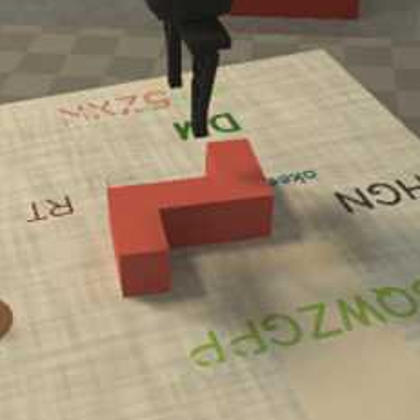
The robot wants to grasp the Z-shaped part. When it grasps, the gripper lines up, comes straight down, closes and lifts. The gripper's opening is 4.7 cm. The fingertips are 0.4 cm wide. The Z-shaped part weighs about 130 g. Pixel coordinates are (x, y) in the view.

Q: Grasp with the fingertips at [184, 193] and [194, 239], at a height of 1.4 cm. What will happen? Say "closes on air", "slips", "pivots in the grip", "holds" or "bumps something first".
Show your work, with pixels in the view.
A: Way in: clear.
The fingers overlap it by 1.6 cm from their tips.
Width at the pads: 2.6 cm
Once gripped, the pads press on it head-on.
Weight: about 130 g
Center of mass: [189, 212], 0.1 cm horizontally from the middle of where it's gripped
The pads can hold that.
Answer: holds
